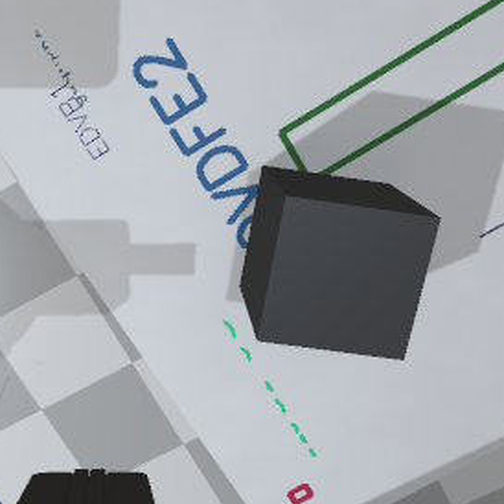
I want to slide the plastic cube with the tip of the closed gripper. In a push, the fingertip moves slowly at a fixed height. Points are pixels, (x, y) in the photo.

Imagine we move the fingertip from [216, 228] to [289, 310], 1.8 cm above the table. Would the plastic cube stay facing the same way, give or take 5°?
No.
